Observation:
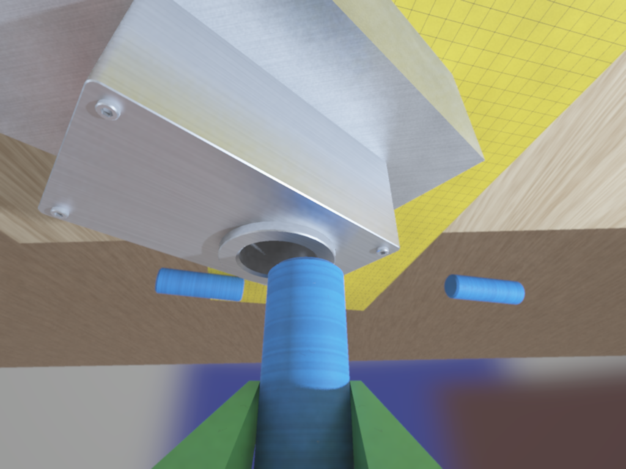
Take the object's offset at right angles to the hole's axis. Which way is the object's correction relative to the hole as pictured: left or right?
Left
